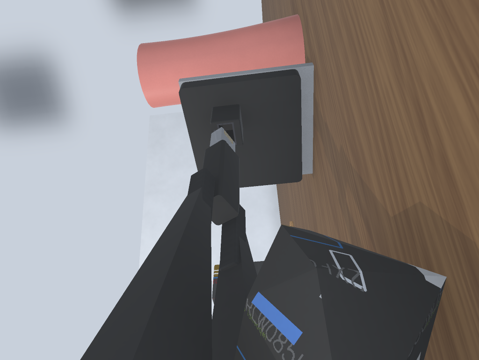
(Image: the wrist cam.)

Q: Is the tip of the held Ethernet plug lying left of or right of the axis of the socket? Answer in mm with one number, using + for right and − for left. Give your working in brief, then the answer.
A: Tip at x=223, y=138, socket at x=227, y=134
Gap along the axis ≈ 2.9 mm
Pushed straight in, it lands at x=223, y=135
Its miss has a component of 3.3 px left
Scale that way ≈ 1.94 px/mm
Offset = 3.3 / 1.94 = 1.7 mm
=> -1.7
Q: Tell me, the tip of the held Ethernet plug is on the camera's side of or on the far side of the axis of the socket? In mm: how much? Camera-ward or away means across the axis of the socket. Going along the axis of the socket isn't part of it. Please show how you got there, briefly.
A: Tip at x=223, y=138, socket at x=227, y=134
Gap along the axis ≈ 2.9 mm
Pushed straight in, it lands at x=223, y=135
Its miss has a component of 0.8 px away from the camera
Scale that way ≈ 1.69 px/mm
Offset = 0.8 / 1.69 = 0.5 mm
=> far side, 0.5 mm
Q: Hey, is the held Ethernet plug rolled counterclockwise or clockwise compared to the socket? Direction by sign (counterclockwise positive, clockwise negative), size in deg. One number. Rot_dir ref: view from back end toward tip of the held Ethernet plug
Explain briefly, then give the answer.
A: Across its tip, its midline runs from x=216, y=142 to x=230, y=133
Matched to the socket, that would run from x=214, y=139 to x=232, y=137
So it's rolled about 28° counterclockwise
=> 28
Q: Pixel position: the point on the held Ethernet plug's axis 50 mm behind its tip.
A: x=218, y=203
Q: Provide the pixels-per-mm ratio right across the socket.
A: 1.9
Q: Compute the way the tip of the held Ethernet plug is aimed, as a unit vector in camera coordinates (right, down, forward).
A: [0.00, -0.61, 0.79]
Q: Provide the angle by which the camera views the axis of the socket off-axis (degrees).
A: 30°
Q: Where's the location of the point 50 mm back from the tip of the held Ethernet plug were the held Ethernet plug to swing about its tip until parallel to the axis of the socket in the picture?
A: x=218, y=203
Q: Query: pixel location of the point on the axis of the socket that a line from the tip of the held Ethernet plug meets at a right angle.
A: x=226, y=137
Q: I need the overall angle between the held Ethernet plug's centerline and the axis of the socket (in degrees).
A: 0°
